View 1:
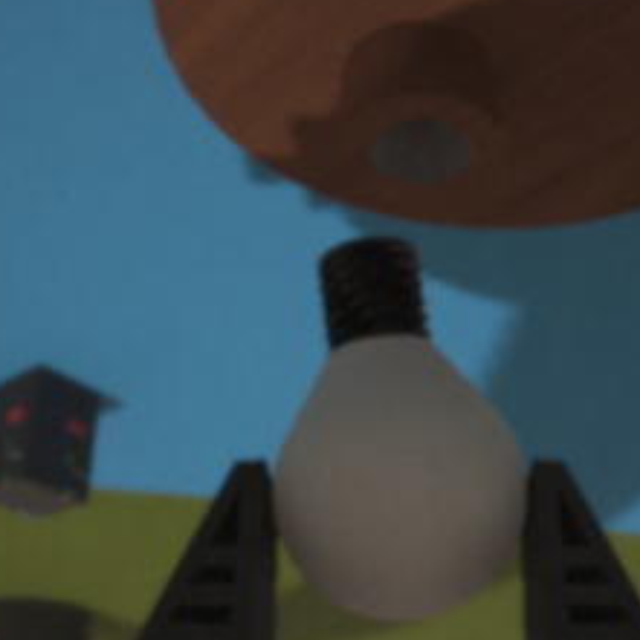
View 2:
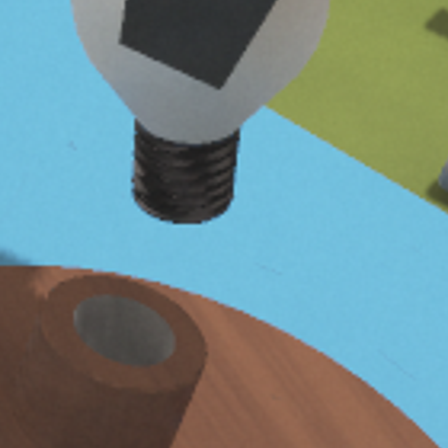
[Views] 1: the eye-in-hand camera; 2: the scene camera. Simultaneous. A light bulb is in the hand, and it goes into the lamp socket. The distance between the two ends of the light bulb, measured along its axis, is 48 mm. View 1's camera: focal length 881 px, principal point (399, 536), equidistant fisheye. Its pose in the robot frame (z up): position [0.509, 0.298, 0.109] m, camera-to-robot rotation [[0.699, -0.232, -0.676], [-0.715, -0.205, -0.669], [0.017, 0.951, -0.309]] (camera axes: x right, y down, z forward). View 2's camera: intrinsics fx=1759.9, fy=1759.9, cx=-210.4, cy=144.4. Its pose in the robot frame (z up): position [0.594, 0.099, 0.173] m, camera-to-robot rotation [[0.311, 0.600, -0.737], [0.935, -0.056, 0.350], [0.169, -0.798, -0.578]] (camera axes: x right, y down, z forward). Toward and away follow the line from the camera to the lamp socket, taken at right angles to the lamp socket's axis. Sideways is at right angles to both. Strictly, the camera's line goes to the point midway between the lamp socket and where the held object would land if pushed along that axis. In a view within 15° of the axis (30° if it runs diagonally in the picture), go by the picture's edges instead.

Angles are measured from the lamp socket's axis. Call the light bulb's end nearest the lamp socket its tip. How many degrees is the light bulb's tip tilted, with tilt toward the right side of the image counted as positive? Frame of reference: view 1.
-6.6°

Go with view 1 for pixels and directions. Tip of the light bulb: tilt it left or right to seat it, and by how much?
Right by 6.6°

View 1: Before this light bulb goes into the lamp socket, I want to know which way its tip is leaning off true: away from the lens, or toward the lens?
Toward the lens

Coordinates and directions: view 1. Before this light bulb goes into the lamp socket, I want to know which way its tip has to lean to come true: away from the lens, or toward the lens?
Away from the lens
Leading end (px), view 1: (367, 257)
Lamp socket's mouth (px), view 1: (421, 152)
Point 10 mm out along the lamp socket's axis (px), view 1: (423, 204)
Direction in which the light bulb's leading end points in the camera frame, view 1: [-0.13, -0.99, 0.11]
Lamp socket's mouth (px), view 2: (123, 329)
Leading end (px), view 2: (181, 195)
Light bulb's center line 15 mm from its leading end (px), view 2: (189, 105)
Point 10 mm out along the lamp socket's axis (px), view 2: (144, 275)
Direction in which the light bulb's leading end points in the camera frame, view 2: [0.07, 0.80, 0.59]
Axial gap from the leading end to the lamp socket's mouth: 19 mm
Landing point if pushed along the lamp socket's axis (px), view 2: (141, 300)
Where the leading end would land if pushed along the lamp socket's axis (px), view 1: (367, 152)

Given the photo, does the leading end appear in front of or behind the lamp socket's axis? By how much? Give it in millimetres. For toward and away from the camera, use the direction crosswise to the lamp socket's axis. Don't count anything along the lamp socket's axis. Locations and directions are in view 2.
Behind, 8 mm
